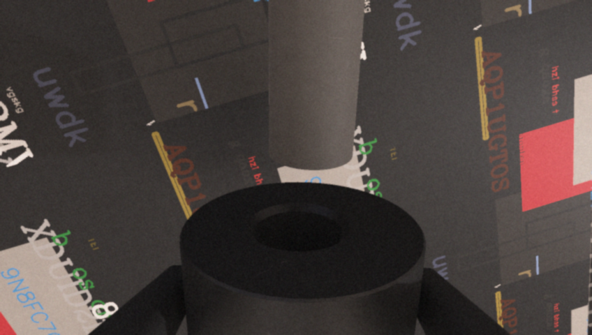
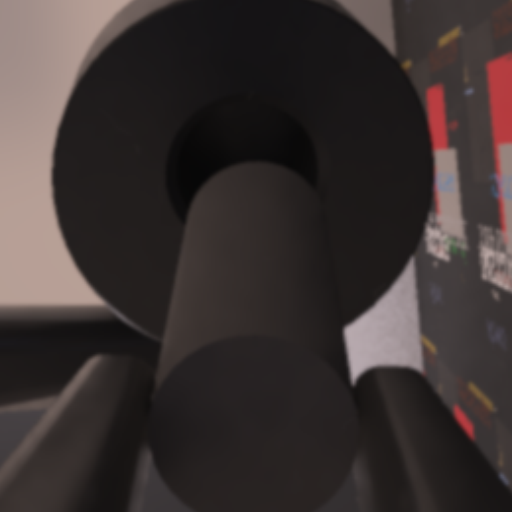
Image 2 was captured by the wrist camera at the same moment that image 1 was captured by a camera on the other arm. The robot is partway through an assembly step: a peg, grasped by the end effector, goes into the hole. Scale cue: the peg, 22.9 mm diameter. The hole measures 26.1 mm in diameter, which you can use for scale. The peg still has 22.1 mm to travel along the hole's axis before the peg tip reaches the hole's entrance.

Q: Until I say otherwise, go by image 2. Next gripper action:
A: Tilt the peg's tail end 4° to the right, pivoting on its tip. Shift the peg 3 mm nearer to the camera. Then push it straight in.
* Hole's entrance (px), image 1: (298, 224)
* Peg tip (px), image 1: (310, 152)
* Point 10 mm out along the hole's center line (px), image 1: (298, 193)
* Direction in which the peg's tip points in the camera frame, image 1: [-0.02, 0.91, 0.41]
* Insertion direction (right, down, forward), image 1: [-0.01, 0.94, 0.34]
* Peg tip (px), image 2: (257, 229)
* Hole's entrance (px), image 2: (248, 174)
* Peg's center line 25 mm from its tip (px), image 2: (256, 284)
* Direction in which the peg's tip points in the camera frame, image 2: [0.03, -0.23, 0.97]
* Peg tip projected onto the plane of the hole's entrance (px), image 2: (248, 191)
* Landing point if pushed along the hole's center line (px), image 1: (309, 224)
